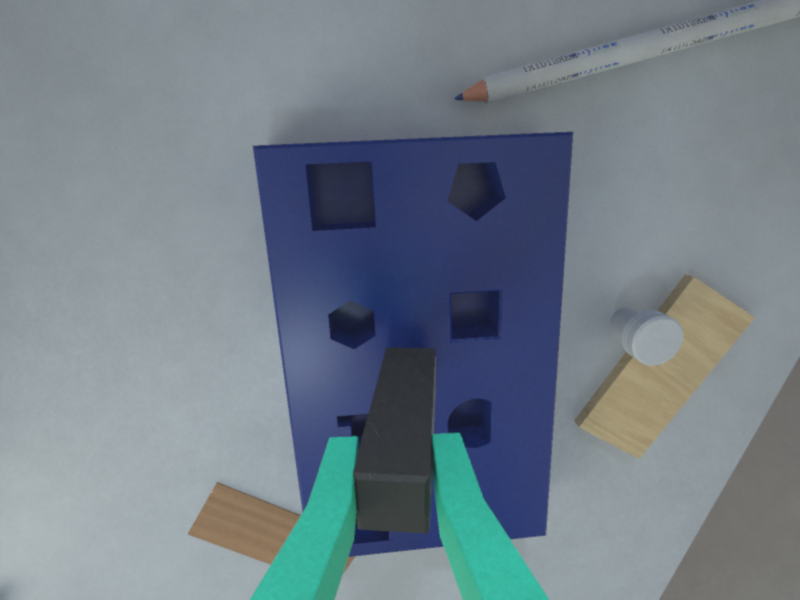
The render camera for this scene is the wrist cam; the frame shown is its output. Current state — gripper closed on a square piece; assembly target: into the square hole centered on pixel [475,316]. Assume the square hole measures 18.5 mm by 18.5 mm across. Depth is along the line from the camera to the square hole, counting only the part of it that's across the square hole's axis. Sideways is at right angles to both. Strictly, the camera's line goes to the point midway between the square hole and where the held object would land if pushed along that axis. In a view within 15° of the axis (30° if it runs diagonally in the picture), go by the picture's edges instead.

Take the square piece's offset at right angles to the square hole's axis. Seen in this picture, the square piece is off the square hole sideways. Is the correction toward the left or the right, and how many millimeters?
Toward the right, 30.6 mm
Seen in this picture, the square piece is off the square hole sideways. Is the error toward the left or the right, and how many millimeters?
Toward the left, 30.6 mm
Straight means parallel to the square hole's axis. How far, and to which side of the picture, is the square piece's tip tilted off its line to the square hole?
12° to the right
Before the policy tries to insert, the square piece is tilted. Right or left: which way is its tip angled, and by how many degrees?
Right, 12 degrees
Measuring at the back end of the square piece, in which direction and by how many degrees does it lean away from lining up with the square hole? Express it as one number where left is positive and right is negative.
+12°
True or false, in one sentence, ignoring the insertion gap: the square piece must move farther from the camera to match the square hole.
False, it must not move farther from the camera.
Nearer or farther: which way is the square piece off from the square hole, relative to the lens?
Farther
